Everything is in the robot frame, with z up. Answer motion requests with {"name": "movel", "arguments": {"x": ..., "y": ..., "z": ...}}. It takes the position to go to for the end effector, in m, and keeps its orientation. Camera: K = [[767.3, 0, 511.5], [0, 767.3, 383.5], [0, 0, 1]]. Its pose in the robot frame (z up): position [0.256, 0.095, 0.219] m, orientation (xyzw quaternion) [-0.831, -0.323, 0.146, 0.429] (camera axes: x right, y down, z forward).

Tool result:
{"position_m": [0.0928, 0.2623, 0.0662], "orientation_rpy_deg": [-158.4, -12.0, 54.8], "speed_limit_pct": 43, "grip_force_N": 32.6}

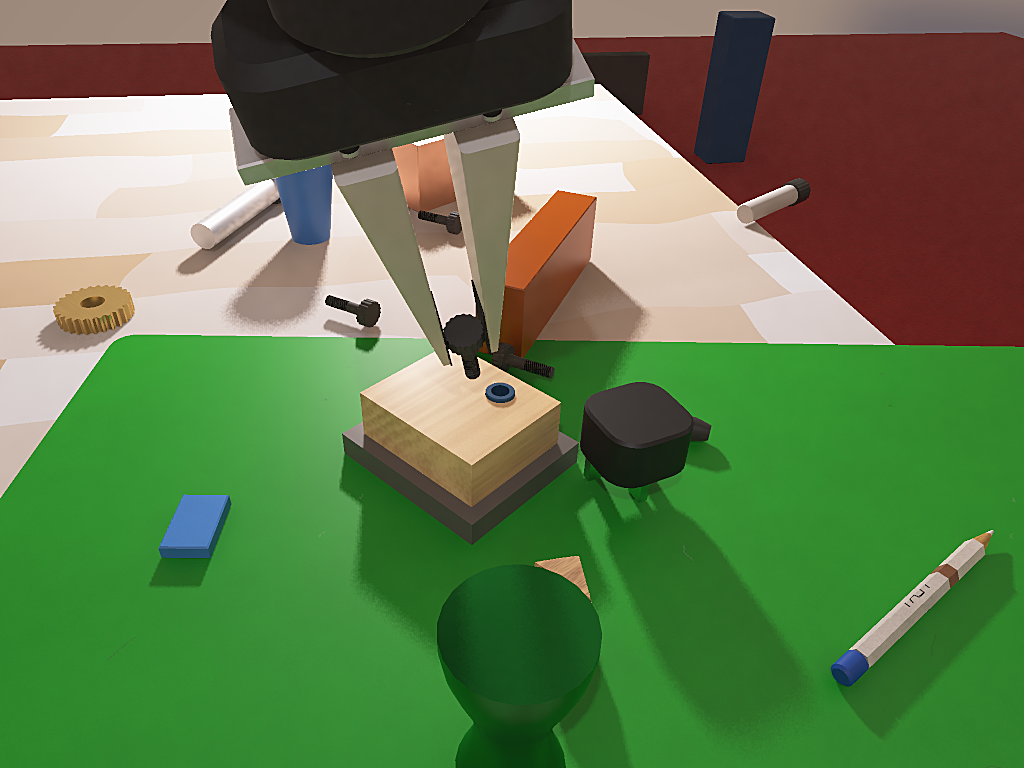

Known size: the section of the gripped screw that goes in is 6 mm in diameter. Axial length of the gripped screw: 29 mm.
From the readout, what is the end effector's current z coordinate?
0.0662

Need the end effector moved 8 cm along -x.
{"name": "movel", "arguments": {"x": 0.0128, "y": 0.2623, "z": 0.0662}}
